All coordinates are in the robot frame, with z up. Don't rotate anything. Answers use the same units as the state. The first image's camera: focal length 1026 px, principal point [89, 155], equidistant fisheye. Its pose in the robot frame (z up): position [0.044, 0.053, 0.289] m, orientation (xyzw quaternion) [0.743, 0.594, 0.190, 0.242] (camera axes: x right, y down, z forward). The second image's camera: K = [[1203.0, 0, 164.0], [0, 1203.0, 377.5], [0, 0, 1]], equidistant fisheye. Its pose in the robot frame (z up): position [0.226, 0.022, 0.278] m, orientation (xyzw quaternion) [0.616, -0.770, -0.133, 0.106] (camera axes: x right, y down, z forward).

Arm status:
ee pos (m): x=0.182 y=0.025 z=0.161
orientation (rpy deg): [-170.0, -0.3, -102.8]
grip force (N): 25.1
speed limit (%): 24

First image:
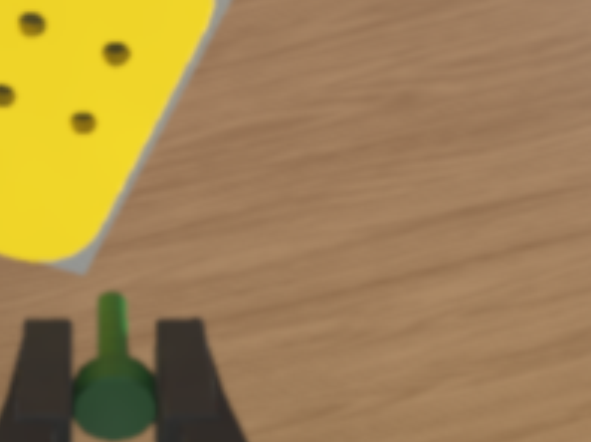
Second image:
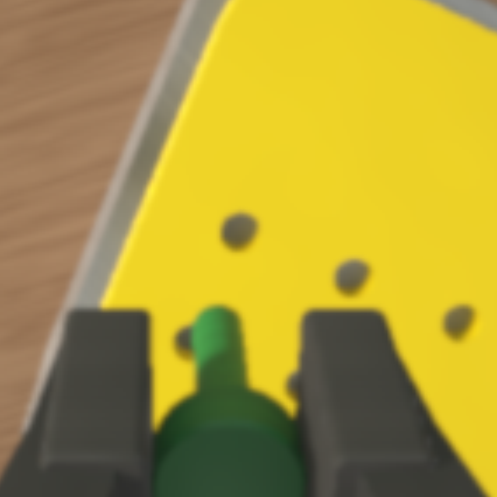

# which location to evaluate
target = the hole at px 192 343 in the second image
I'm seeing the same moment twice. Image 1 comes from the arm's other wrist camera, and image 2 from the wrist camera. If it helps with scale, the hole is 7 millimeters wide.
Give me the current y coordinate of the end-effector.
0.025 m
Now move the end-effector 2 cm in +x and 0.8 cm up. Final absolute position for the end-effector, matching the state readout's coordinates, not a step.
x=0.202 y=0.025 z=0.169
